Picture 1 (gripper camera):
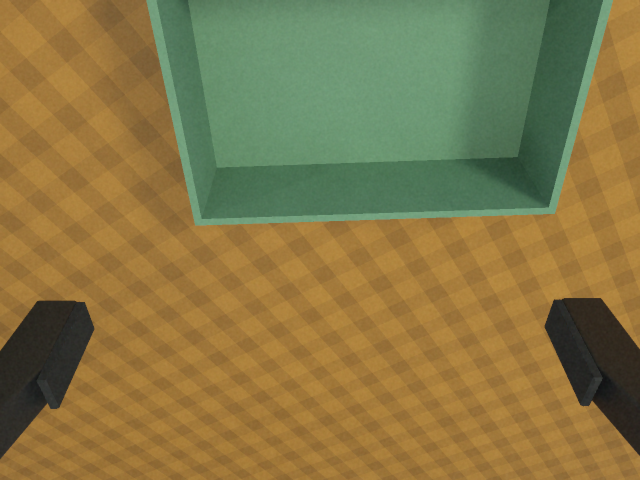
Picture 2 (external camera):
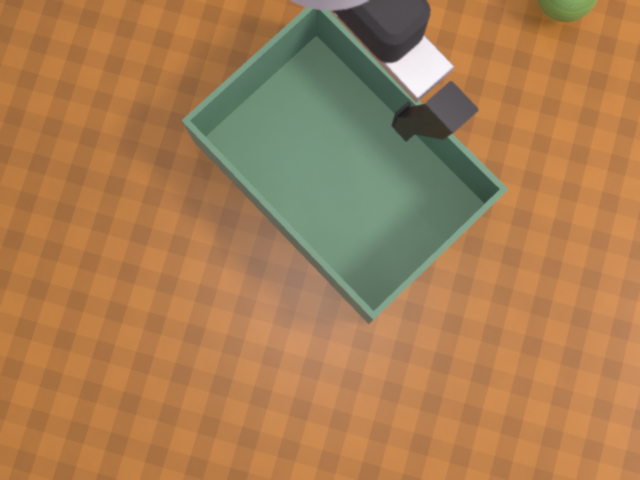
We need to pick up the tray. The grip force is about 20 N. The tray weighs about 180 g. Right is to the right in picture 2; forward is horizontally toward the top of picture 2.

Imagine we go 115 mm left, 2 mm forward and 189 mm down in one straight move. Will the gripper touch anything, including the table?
Yes
